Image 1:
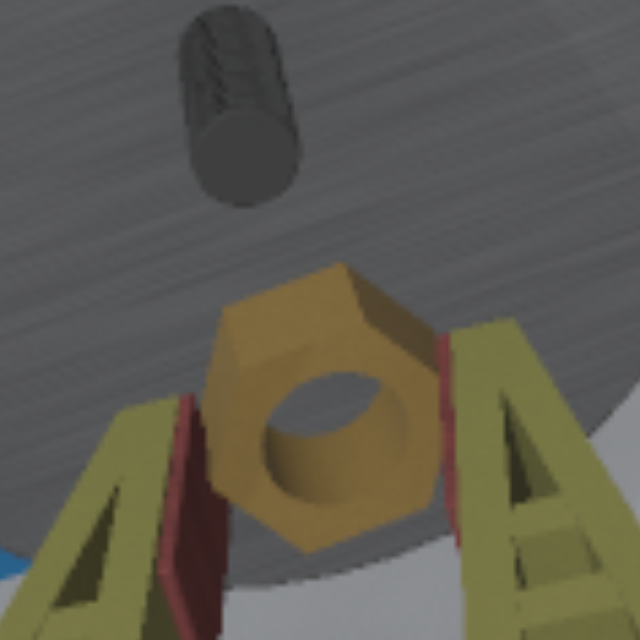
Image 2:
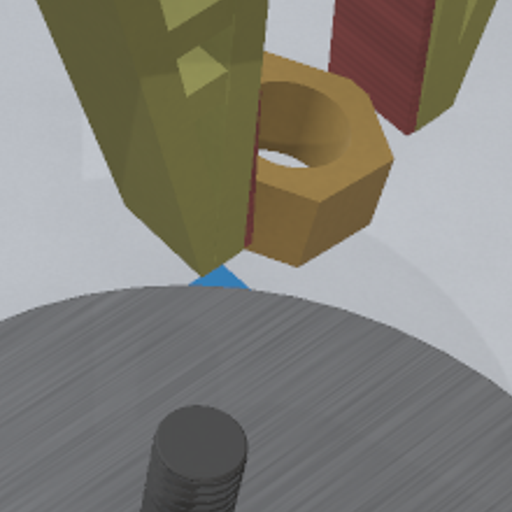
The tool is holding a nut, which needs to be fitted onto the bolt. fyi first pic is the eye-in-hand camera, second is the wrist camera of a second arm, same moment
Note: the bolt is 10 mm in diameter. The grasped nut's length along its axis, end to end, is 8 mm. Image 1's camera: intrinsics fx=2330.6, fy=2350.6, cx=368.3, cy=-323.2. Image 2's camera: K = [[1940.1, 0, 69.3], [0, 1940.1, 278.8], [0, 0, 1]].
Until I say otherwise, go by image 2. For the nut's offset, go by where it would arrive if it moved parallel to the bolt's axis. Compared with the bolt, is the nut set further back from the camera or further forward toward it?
Further back

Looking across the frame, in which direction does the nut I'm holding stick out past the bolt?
To the right.

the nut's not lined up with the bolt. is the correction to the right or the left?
to the left

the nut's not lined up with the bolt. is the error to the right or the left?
to the right

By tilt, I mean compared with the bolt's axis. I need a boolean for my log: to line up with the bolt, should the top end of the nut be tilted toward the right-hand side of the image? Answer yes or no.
no
